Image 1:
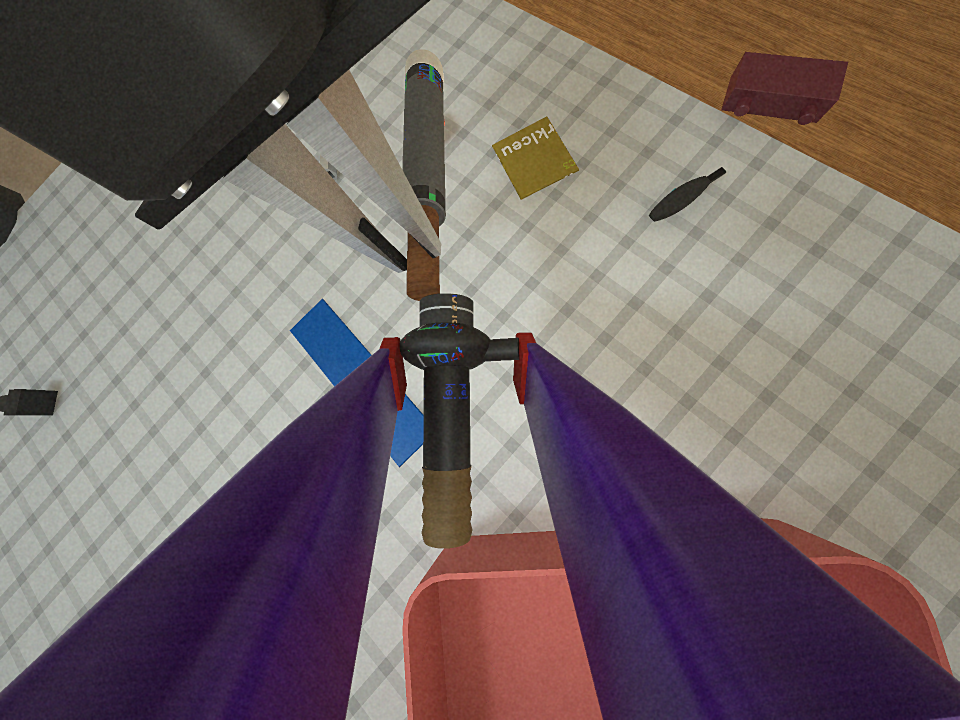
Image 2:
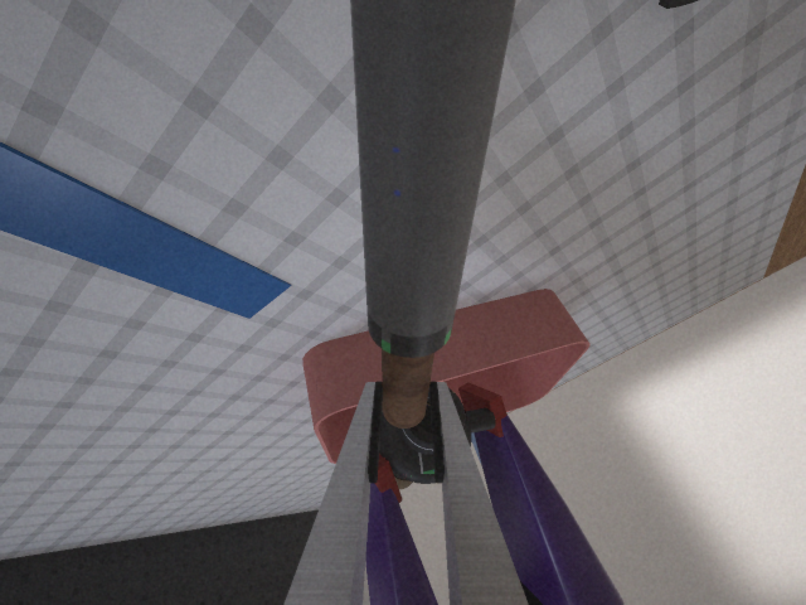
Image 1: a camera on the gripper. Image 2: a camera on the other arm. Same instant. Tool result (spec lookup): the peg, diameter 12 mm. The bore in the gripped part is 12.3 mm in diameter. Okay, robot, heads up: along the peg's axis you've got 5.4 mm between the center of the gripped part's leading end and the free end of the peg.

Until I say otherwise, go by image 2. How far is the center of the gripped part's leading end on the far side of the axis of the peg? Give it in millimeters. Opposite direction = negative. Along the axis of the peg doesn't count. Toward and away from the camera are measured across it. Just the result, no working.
+3.0

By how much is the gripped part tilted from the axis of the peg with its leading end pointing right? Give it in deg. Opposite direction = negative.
+8

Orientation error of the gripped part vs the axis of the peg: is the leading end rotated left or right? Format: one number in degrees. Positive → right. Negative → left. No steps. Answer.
+8

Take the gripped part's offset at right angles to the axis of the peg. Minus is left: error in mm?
8.6 mm

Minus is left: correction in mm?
-8.6 mm

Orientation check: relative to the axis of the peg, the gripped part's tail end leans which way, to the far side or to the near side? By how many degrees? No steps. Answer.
Far side, 7°

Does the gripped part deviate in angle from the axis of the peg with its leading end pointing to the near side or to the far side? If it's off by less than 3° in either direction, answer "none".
Near side
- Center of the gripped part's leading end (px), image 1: [446, 302]
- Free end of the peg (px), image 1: [423, 293]
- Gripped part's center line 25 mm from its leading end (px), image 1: [446, 373]
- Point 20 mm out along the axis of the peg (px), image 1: [422, 344]
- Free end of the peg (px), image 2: [404, 407]
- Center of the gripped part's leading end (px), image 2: [434, 412]
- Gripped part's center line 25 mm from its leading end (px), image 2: [418, 437]
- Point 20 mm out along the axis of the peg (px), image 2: [402, 439]
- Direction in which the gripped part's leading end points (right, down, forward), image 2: [0.15, -0.59, -0.79]
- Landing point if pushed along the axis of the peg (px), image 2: [436, 402]
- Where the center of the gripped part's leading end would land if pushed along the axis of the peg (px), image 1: [446, 288]

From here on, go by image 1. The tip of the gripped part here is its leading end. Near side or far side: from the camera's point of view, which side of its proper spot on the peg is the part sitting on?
Near side
